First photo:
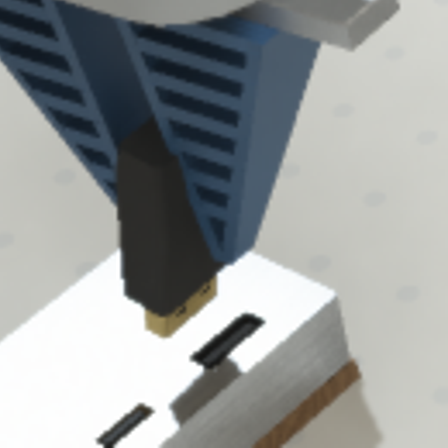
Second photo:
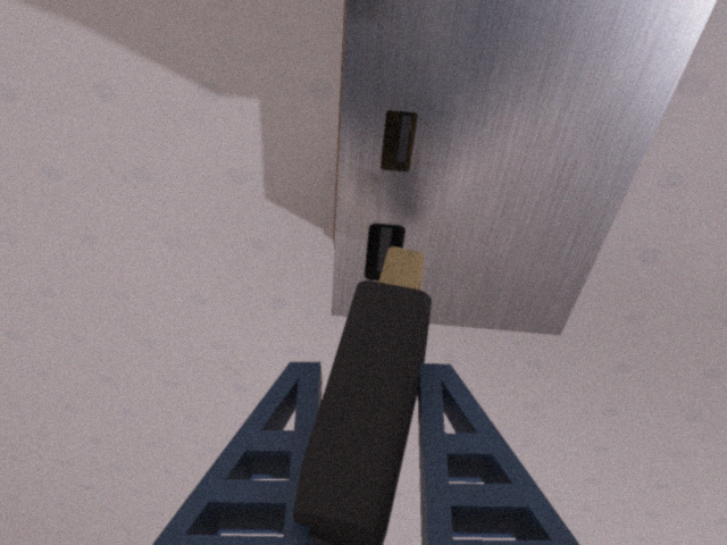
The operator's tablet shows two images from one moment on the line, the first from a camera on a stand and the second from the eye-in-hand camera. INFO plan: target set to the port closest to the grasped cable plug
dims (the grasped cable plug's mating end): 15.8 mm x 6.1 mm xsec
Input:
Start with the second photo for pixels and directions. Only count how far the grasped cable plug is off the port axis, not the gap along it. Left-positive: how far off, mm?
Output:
-3.9 mm
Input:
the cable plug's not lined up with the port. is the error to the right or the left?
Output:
to the right
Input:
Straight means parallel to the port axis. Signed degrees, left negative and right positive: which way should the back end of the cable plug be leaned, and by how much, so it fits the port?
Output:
+10°
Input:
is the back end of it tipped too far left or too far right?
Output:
left
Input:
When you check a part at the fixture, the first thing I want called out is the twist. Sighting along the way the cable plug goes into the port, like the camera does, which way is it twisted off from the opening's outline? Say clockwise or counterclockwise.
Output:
counterclockwise
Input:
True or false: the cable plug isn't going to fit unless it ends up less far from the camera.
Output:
False
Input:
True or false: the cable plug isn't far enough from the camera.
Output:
True
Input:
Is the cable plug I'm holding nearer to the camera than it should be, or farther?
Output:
It's nearer than it should be.
